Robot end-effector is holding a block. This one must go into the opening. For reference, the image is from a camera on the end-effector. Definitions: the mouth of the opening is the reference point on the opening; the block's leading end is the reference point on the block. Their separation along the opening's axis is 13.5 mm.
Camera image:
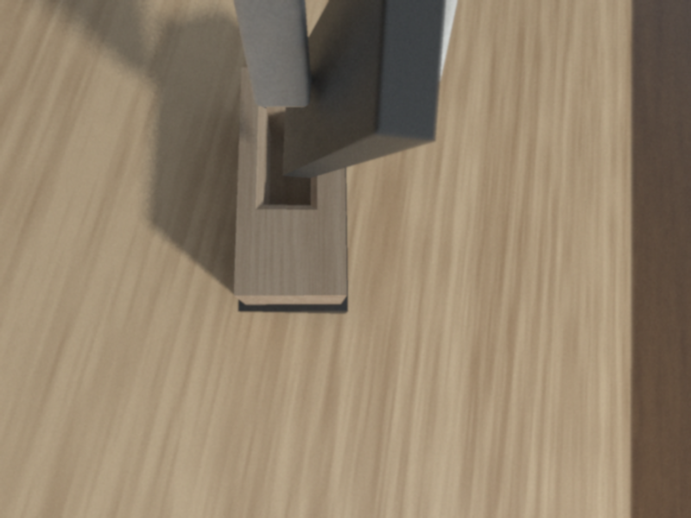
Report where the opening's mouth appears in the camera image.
[287, 151]
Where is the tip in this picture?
[298, 128]
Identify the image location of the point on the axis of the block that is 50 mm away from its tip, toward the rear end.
[347, 83]
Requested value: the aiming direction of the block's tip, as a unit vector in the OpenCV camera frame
[-0.27, -0.11, 0.96]
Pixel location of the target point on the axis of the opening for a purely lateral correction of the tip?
[285, 131]
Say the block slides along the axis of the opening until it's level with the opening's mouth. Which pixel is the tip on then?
[299, 148]
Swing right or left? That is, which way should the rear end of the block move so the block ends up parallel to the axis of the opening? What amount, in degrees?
Left, 10 degrees
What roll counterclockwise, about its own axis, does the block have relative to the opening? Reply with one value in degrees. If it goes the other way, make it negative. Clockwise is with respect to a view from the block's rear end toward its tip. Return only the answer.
-1
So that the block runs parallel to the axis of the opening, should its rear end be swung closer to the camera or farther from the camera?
Farther
